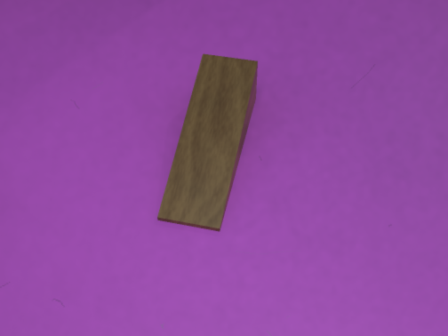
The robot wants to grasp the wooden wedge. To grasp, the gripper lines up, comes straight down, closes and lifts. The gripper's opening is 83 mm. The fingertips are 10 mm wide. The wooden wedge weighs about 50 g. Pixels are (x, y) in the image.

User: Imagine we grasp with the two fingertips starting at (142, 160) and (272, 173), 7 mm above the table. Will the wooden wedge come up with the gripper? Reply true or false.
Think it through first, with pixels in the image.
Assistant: Way in: clear.
The fingers overlap it by 9 mm from their tips.
Width at the pads: 38 mm
Once gripped, the pads press on it head-on.
Weight: about 50 g
Center of mass: (216, 124), 34 mm horizontally from the middle of where it's gripped
The pads can hold that.
Answer: true
